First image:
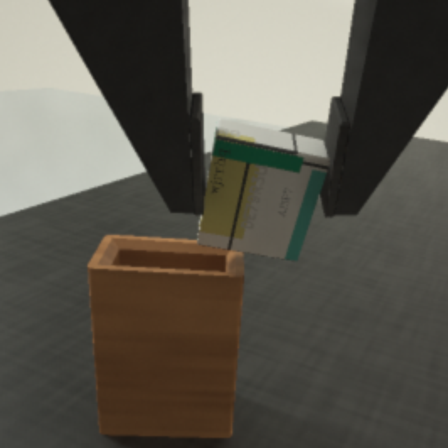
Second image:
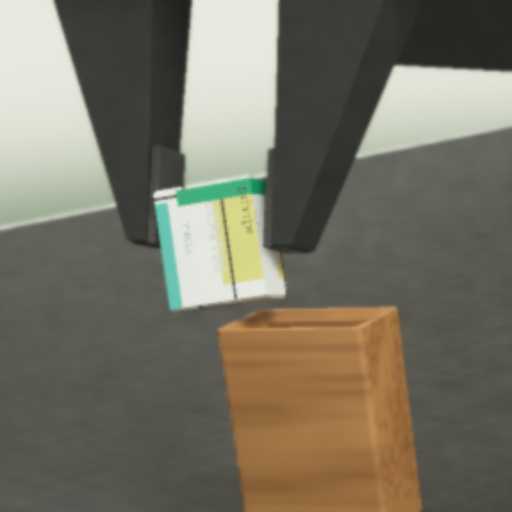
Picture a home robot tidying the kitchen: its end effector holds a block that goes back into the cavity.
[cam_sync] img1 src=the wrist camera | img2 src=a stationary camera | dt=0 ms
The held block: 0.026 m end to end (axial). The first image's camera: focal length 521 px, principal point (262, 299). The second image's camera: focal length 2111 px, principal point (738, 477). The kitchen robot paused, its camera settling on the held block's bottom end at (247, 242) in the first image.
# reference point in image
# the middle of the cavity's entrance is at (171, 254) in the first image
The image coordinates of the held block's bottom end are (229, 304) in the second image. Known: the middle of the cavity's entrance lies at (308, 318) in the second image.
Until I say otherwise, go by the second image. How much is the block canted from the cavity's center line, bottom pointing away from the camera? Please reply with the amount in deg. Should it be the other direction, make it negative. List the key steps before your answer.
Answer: If it were straight, the block would be seen about 79° from end-on
It's seen about 94° from end-on
Its back end leans 94 - 79 = 15° away from the camera, so its bottom points towards the camera
Answer: -15
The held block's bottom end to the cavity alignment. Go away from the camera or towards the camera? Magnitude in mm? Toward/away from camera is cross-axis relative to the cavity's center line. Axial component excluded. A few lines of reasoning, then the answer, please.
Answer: The second image: bottom at (229, 304), cavity at (308, 318)
The first image: bottom at (247, 242), cavity at (171, 254)
Let g be the gap along the axis, d the offset away from the second image's camera, and s the offset to the right in the second image
s ≈ -15.8 mm
In the second image it looks 4.9 mm out along the axis: 0.98 g + 0.2 d = 4.9
In the first image it looks 3.1 mm out along the axis: 0.92 g - 0.36 d - 0.15 s = 3.1
Solving: g = 3.6 mm, d = 7.1 mm
Answer: towards, 7.1 mm
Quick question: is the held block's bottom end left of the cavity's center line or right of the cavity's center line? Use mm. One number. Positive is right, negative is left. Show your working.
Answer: Bottom at (229, 304), cavity at (308, 318)
Gap along the axis ≈ 3.6 mm
Pushed straight in, it lands at (231, 321)
Its miss has a component of 75.7 px left
Scale that way ≈ 4.8 px/mm
Offset = 75.7 / 4.8 = 15.8 mm
Answer: -15.8
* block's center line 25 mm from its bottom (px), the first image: (272, 141)
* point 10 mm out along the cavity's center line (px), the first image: (171, 212)
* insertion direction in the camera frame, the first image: [-0.09, 0.89, 0.46]
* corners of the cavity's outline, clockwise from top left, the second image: (240, 326), (266, 313), (375, 311), (351, 324)
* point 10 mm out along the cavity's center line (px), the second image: (301, 272)
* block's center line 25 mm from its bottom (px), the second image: (212, 187)
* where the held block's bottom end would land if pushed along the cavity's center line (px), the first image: (246, 257)
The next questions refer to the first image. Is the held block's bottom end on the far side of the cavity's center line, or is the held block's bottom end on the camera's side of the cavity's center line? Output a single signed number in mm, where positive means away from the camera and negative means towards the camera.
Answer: 0.7
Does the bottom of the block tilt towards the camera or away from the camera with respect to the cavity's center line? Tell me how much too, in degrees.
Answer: away, 13 degrees
